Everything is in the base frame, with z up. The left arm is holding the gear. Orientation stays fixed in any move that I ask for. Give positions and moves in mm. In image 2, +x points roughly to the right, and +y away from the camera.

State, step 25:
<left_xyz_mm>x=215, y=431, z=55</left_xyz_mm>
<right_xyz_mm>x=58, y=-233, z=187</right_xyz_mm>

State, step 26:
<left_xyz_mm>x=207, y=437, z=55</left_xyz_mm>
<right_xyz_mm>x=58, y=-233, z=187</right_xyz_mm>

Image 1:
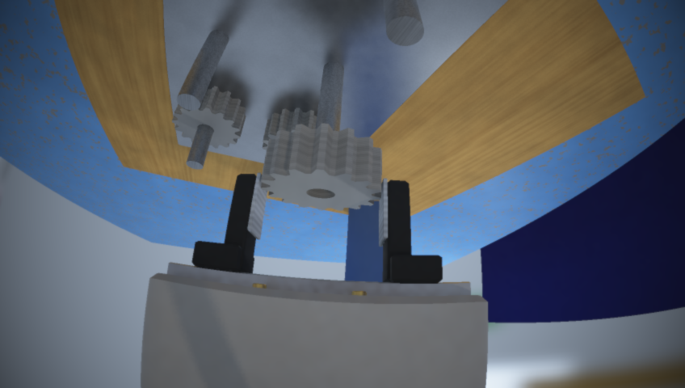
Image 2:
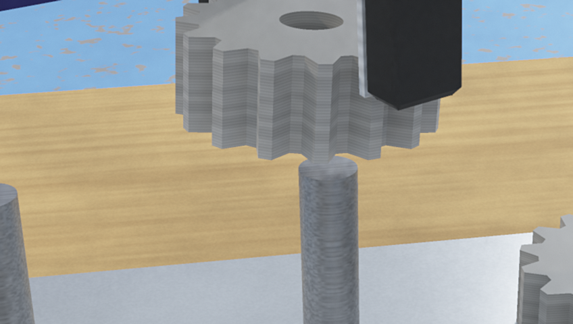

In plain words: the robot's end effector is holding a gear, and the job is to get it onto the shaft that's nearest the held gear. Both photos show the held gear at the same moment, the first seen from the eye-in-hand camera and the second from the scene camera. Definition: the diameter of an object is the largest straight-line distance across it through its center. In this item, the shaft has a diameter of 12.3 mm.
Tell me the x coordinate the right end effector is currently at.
58
